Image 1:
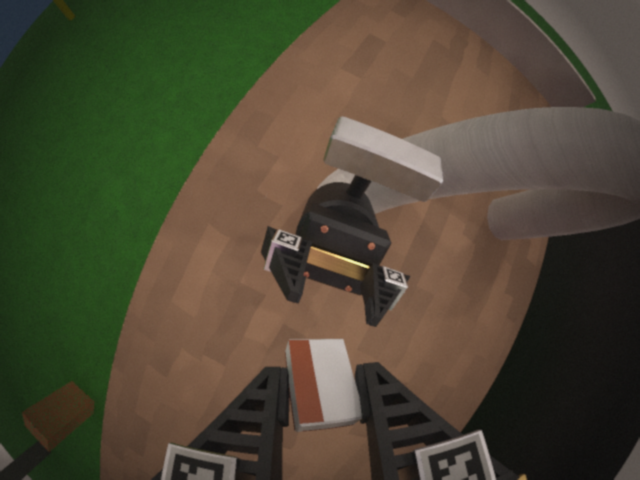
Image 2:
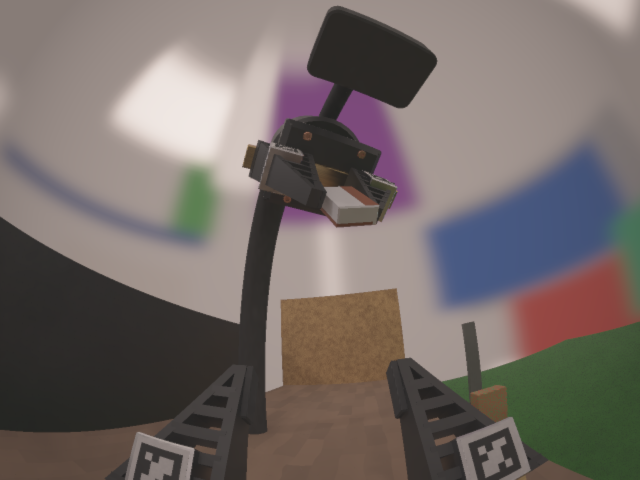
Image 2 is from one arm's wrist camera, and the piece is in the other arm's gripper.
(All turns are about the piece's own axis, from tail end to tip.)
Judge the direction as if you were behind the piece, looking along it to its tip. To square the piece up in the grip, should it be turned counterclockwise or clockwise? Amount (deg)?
counterclockwise, 15 degrees

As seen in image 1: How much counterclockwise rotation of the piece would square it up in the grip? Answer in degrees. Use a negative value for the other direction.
+15

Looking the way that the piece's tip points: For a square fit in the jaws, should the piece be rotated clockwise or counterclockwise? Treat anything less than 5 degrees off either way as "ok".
counterclockwise

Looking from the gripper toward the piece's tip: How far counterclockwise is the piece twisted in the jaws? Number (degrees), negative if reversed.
-15
